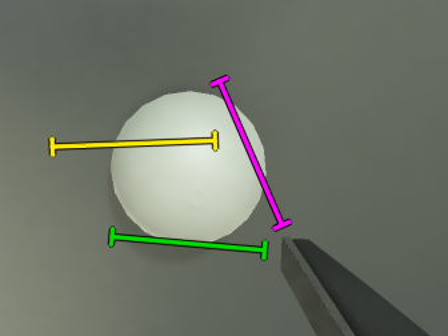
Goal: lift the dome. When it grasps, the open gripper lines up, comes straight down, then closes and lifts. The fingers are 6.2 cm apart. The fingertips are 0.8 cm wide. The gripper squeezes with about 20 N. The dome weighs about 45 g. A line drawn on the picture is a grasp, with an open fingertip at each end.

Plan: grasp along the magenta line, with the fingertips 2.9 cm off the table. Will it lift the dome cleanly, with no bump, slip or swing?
No
